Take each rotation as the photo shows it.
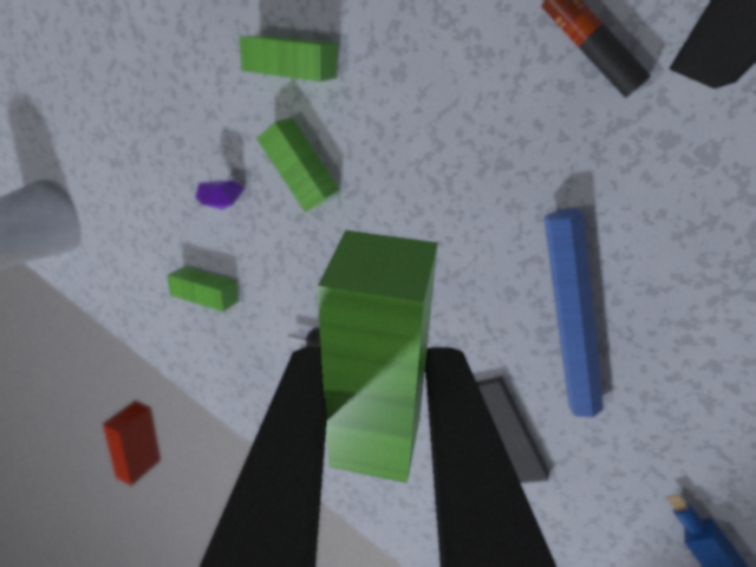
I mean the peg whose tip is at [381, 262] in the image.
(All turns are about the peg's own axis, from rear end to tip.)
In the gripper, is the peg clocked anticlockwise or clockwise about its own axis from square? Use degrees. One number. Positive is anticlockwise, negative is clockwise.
-12
